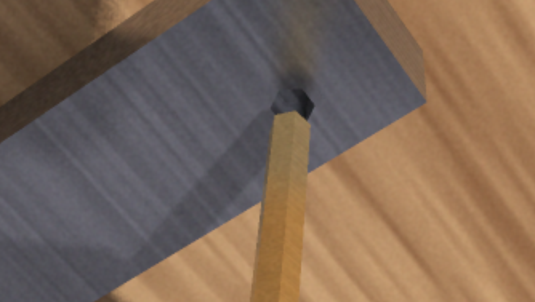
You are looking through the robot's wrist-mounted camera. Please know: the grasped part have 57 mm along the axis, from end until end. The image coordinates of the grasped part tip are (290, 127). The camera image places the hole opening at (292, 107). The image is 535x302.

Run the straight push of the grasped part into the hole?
No. Turn the grasped part 9° clockwise, as seen from its tail end. Then slide it straight in.
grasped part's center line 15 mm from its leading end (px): (282, 205)
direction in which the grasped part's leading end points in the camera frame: [0.01, -0.62, 0.79]
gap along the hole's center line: 5 mm
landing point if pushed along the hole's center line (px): (291, 106)
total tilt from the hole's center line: 0°
